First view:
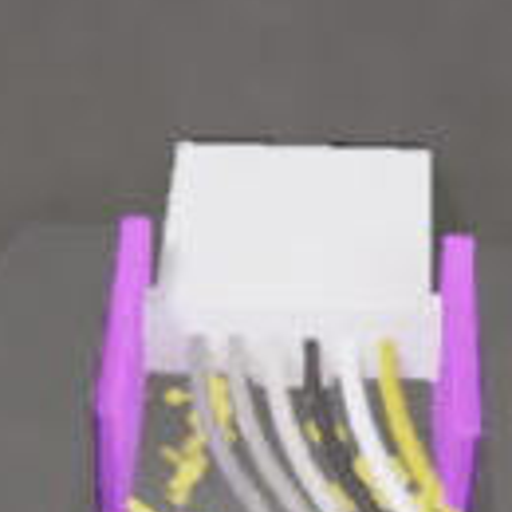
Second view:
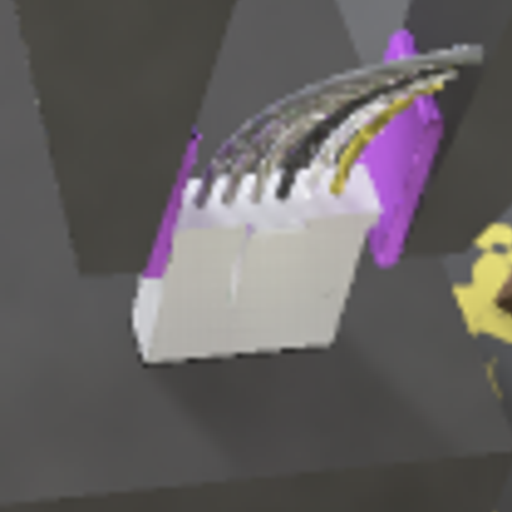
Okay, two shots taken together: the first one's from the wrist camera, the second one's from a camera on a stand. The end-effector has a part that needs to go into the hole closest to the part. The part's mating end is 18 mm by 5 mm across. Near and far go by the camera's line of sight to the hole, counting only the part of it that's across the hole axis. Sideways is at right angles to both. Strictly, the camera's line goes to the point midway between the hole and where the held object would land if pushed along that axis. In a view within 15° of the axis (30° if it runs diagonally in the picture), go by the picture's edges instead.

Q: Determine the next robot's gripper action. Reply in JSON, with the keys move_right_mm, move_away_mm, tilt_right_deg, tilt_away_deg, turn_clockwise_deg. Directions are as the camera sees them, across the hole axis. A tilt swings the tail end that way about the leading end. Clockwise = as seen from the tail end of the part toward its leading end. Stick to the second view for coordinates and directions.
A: {"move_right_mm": 0.0, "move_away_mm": 0.1, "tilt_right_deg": 1, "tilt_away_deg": 0, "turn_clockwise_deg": 0}
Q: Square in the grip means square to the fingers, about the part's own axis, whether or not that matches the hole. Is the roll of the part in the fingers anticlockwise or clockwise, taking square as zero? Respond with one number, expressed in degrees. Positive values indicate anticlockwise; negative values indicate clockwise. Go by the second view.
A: 2.4
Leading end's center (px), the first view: (304, 174)
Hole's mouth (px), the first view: (304, 172)
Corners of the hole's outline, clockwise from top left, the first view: (178, 138), (430, 144), (427, 205), (180, 199)
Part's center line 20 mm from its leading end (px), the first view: (292, 341)
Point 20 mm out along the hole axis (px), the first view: (293, 340)
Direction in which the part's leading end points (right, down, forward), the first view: [0.02, -0.66, 0.75]
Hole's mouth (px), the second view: (230, 334)
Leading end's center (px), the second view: (230, 334)
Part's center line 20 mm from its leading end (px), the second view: (267, 197)
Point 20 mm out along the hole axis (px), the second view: (268, 200)
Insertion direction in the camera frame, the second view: [-0.01, 0.67, 0.74]
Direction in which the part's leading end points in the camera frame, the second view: [0.00, 0.68, 0.73]
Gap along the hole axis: 0.02 cm
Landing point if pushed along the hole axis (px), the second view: (230, 335)
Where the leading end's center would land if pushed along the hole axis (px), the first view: (304, 173)
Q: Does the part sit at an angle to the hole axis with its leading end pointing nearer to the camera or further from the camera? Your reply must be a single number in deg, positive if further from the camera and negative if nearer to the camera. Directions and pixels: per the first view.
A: 0.5
